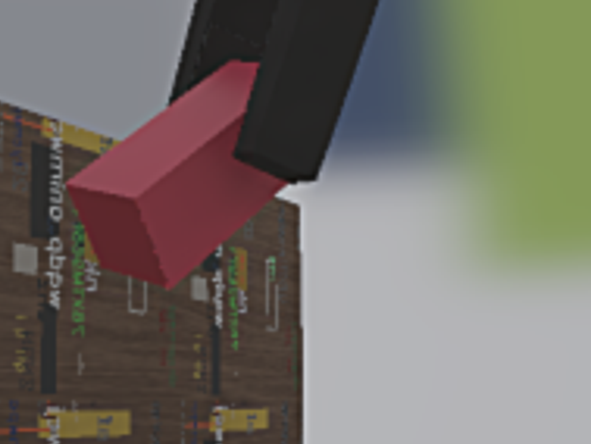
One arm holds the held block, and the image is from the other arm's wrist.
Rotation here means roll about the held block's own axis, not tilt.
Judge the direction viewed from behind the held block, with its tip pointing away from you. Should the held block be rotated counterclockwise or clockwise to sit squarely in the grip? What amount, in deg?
13.7 deg clockwise
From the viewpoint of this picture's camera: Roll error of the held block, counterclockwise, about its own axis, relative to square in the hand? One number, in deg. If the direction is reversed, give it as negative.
-13.7
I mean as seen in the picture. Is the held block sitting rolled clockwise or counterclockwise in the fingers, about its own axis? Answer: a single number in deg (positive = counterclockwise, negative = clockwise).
-13.7
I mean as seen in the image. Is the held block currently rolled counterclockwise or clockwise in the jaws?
clockwise
